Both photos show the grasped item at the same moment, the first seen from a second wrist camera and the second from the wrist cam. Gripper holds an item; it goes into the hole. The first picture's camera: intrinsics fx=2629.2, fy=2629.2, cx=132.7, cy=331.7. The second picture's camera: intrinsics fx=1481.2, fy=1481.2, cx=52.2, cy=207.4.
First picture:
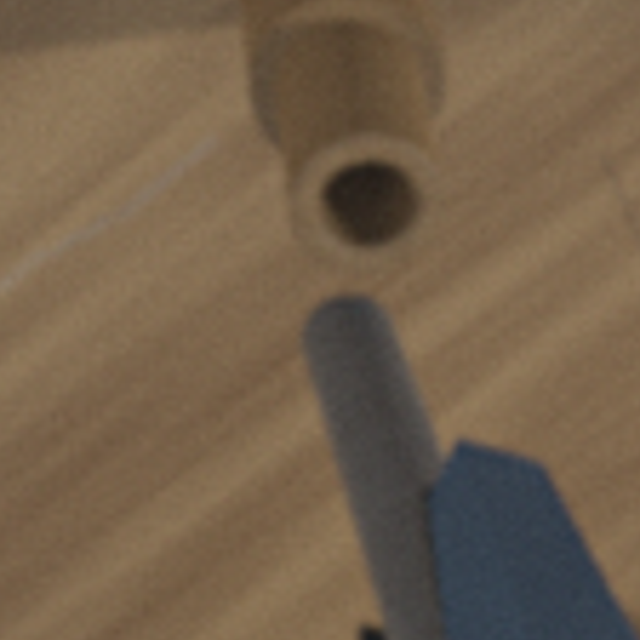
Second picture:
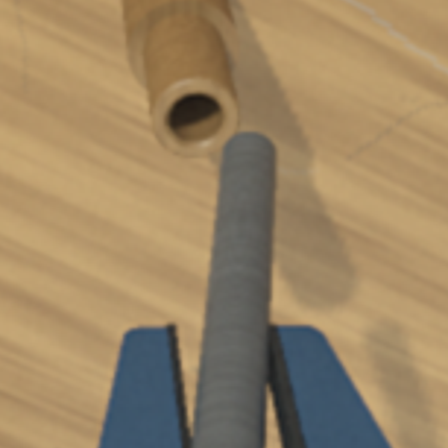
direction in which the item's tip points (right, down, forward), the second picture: [0.15, -0.50, 0.85]
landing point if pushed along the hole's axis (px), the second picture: (240, 120)
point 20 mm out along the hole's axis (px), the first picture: (393, 359)
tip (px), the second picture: (249, 155)
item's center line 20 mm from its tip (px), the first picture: (392, 466)
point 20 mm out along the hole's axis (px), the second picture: (211, 203)
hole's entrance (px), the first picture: (368, 208)
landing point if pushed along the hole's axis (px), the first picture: (338, 272)
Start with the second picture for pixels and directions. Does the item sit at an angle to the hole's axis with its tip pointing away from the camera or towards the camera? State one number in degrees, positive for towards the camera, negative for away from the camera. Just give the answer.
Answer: -2
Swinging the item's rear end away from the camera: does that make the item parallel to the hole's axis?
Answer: yes
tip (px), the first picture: (348, 338)
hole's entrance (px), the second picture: (196, 120)
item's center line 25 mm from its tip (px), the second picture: (240, 271)
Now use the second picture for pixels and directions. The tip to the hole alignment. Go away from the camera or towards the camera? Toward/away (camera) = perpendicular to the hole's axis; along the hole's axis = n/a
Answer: towards
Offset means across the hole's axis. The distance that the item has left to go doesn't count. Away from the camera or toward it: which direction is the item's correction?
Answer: Toward the camera.
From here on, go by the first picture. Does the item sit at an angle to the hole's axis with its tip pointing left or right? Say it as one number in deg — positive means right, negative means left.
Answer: -4
